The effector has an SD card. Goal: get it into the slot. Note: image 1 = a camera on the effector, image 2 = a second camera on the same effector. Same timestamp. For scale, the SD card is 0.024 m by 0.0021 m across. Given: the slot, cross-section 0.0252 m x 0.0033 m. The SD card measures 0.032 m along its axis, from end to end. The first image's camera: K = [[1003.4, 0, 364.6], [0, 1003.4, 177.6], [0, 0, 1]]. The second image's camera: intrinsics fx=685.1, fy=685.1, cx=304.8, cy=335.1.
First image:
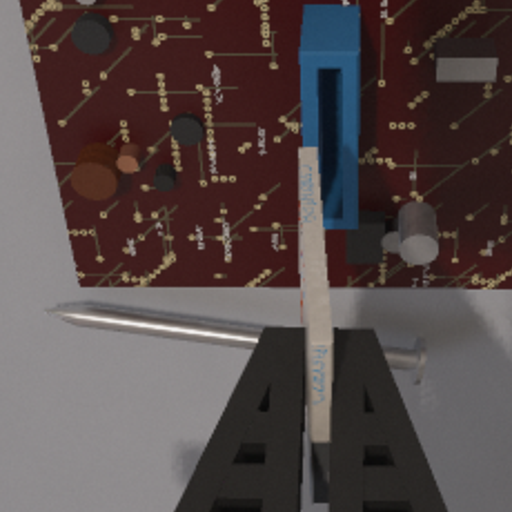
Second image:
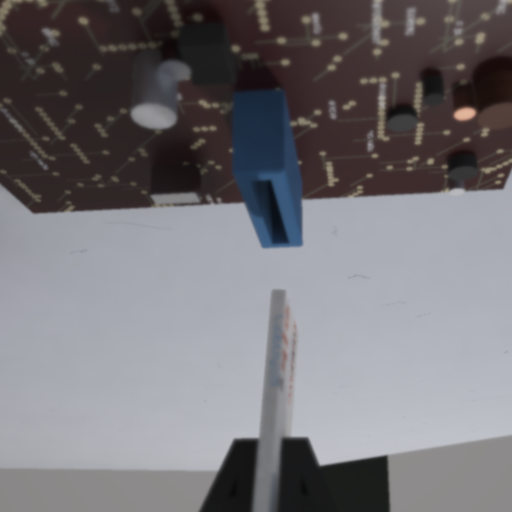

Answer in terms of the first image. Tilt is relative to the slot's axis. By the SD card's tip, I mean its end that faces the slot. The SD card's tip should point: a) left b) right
b

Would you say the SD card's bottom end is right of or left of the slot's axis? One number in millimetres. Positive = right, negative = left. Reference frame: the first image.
-2.4

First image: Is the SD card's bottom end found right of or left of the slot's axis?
left
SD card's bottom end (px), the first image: (307, 226)
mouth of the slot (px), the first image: (330, 147)
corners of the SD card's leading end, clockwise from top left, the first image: (298, 146), (316, 146), (316, 296), (300, 297)
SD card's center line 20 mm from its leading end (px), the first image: (315, 342)
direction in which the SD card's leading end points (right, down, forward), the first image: [-0.09, -0.59, 0.80]
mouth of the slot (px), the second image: (271, 215)
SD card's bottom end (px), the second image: (286, 312)
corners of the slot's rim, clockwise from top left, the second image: (249, 180), (271, 179), (289, 243), (272, 244)
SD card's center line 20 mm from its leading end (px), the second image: (276, 437)
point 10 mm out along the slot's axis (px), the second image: (271, 271)
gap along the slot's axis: 17.2 mm
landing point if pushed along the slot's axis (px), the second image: (285, 214)
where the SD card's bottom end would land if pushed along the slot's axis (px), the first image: (313, 147)
